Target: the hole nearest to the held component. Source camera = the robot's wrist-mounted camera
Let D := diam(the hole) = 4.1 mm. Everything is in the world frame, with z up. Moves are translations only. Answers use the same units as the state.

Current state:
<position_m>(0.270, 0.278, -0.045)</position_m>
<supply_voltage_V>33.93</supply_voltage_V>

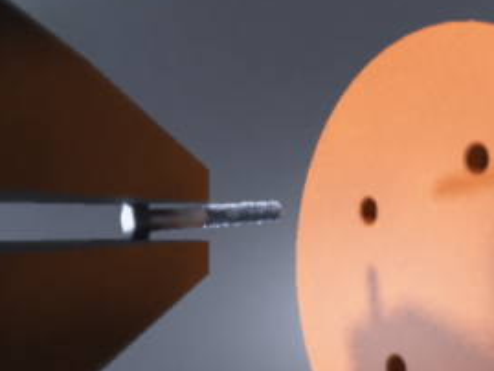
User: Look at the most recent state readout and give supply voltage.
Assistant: 33.93 V
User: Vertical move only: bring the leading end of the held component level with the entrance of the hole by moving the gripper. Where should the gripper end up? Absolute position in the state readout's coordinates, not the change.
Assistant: (0.270, 0.278, -0.060)
